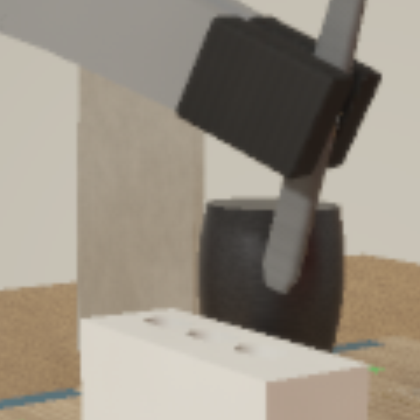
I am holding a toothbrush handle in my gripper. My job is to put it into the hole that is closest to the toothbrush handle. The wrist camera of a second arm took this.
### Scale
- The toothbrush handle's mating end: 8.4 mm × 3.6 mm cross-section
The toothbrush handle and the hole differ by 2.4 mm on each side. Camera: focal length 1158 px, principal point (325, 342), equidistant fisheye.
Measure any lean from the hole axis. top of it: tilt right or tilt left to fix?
left
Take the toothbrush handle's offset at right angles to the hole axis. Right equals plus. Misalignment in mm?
2.6 mm
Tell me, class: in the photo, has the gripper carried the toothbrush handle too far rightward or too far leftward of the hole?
It has carried it too far rightward.
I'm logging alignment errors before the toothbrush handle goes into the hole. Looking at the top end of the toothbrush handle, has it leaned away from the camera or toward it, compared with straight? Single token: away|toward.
toward
